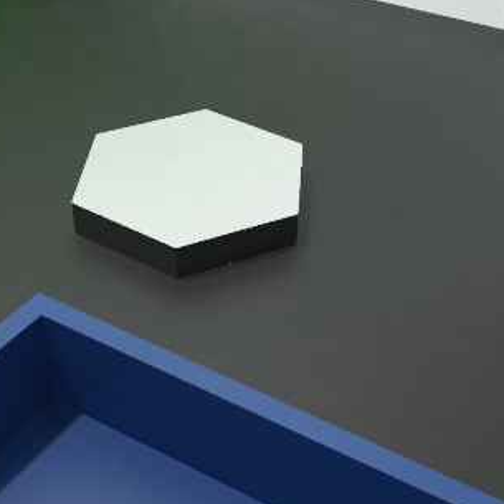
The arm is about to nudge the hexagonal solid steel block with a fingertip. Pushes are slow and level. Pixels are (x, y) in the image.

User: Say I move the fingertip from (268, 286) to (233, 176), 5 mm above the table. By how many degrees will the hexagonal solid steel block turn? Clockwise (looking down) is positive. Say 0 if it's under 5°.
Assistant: -36
